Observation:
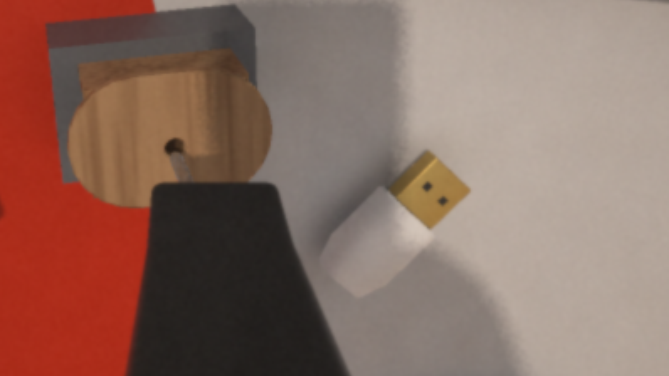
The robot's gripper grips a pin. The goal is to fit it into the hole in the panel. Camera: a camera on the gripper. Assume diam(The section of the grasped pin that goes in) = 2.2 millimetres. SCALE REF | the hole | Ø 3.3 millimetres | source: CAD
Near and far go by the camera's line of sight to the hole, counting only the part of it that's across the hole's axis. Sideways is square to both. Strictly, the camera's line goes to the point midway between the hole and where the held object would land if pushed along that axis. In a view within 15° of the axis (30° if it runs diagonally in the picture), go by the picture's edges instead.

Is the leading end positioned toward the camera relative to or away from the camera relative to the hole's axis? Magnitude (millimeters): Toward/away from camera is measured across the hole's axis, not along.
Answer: toward, 0.6 mm

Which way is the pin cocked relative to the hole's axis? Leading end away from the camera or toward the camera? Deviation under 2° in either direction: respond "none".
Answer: away

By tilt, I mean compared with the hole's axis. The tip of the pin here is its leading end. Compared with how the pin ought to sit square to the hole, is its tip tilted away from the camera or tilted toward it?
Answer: Away from the camera

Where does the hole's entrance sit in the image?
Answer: [175, 148]

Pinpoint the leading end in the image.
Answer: [173, 152]

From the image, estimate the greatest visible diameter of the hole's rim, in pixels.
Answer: 20 px

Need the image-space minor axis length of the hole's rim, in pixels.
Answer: 18 px

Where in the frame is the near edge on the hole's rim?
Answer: [171, 140]

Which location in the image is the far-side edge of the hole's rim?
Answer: [178, 156]

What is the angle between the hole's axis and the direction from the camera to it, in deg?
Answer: 25°

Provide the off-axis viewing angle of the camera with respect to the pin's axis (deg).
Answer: 19°

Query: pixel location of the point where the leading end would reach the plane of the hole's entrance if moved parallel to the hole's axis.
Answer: [171, 146]
